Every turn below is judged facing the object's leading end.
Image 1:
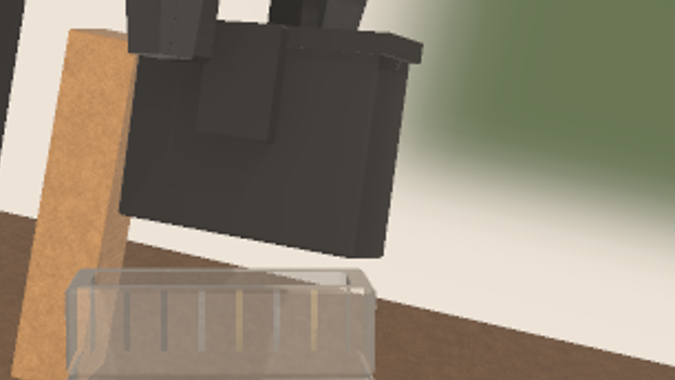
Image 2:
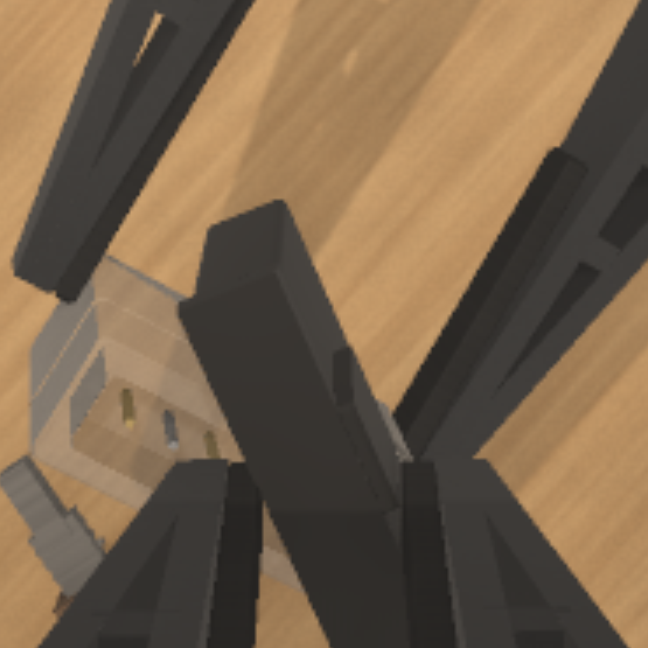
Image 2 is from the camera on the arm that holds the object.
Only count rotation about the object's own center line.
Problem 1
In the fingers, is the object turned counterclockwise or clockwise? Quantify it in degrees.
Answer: Clockwise, 23°

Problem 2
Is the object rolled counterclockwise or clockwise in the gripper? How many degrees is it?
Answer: Clockwise, 23°
